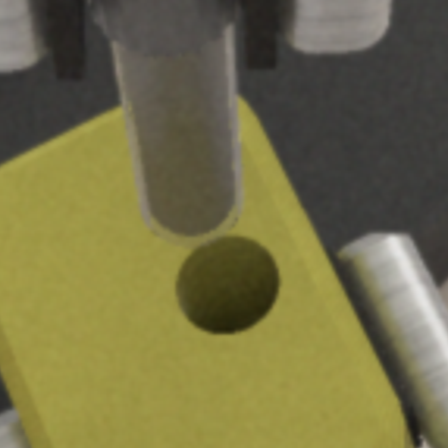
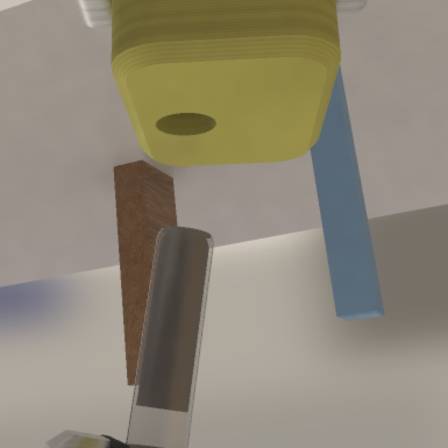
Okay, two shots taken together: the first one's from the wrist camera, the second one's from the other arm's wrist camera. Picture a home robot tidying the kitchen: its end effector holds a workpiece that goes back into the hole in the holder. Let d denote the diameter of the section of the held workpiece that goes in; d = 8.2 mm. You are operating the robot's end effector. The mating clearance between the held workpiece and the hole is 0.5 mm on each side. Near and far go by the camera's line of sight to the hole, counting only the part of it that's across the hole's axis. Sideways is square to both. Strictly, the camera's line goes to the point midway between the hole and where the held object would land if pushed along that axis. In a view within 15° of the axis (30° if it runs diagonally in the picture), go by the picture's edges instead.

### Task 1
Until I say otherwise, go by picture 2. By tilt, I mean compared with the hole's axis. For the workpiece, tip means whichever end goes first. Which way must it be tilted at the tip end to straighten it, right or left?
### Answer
left

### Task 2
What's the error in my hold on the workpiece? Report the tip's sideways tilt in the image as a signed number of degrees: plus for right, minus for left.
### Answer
9.2°

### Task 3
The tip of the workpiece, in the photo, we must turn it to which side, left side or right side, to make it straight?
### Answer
left
